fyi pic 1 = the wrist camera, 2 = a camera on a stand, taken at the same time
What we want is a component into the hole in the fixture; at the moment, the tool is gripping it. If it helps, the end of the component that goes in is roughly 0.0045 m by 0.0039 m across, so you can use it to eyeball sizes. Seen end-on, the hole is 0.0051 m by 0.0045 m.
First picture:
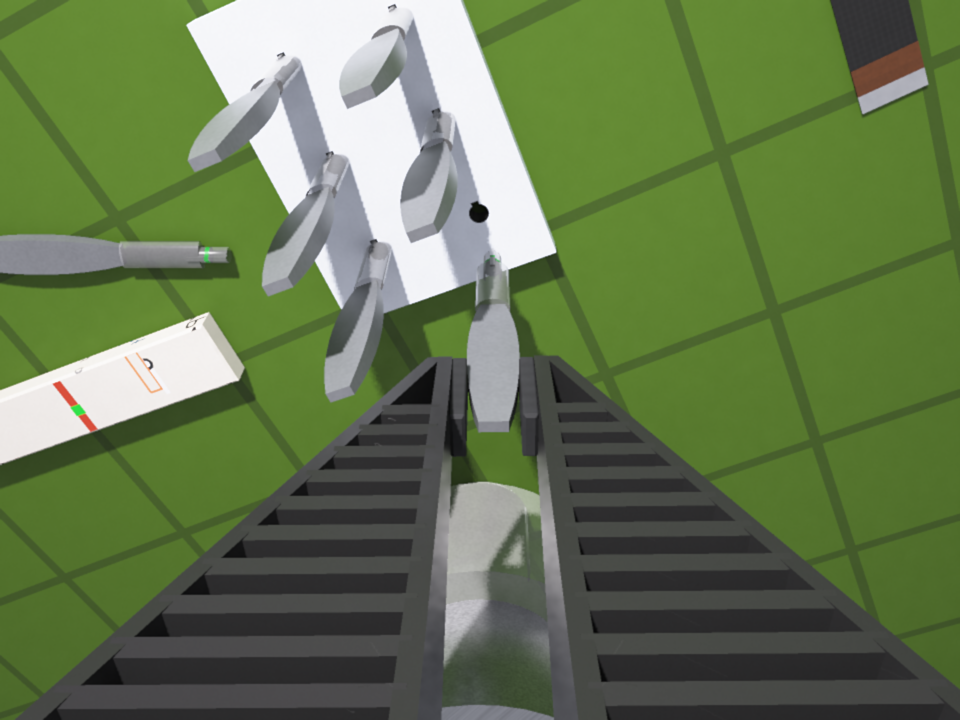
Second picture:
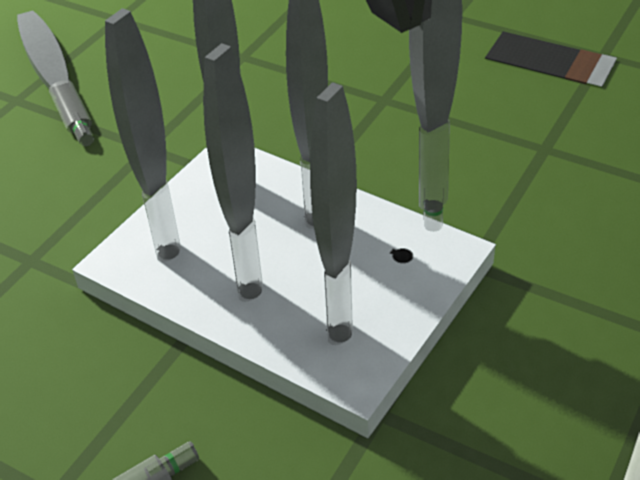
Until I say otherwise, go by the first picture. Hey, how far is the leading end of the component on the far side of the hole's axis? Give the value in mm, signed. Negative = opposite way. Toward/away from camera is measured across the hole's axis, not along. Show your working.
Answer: The first picture: tip at (492, 258), hole at (479, 213)
The second picture: tip at (433, 225), hole at (402, 255)
Let g be the gap along the axis, d the offset away from the first picture's camera, and s the offset to the right in the first picture
s ≈ 3.1 mm
In the first picture it looks 9.7 mm out along the axis: 0.37 g + 0.93 d - 0.02 s = 9.7
In the second picture it looks 6.3 mm out along the axis: 0.69 g - 0.56 d + 0.46 s = 6.3
Solving: g = 11.8 mm, d = 5.8 mm
Final answer: +5.8

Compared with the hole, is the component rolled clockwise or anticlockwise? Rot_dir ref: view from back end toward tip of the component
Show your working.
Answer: Across its tip, its midline runs from (483, 258) to (501, 258)
Matched to the hole, that would run from (484, 261) to (500, 255)
So it's rolled about 21° clockwise
Final answer: Clockwise

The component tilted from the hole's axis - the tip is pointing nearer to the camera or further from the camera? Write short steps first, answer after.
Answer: Tip at (492, 258)
50 mm back along its center line: (493, 372)
If it were straight, that would be at (493, 383)
The difference has a component of 11.3 px nearer to the camera
At about 4.99 px/mm, that's 11.3 / 4.99 = 2.3 mm
Its back end leans asin(2.3 / 50) = 3° that way, so its tip points further from the camera
Final answer: Further
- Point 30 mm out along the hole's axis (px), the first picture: (477, 270)
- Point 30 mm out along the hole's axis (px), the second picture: (405, 148)
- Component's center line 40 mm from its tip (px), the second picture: (435, 59)
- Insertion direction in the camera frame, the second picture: [0.04, 0.70, 0.71]
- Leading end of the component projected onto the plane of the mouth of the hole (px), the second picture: (431, 264)
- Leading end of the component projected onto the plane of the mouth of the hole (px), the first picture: (492, 237)
